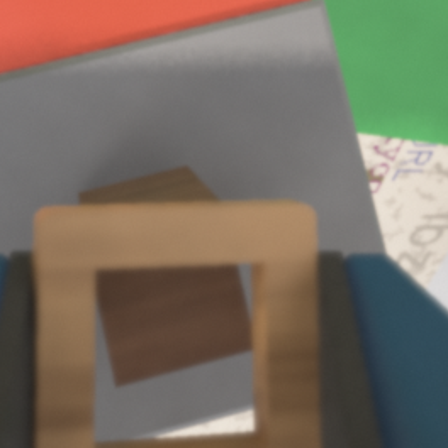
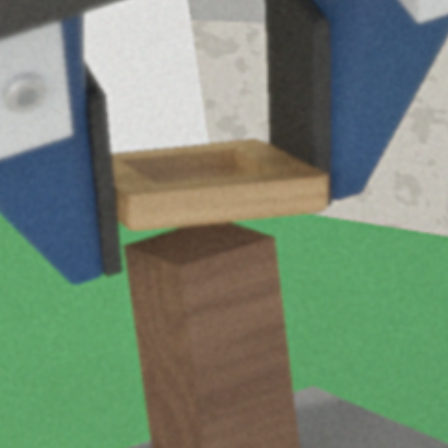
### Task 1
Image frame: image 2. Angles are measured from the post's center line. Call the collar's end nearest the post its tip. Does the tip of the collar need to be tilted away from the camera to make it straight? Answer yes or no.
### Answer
yes

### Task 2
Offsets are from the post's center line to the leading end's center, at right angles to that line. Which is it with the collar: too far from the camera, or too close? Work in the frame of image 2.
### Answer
Too close to the camera, 2.9 mm.

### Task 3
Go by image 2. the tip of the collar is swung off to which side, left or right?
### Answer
left

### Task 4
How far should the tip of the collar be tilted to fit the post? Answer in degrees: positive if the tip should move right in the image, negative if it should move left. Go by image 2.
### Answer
+6.6°
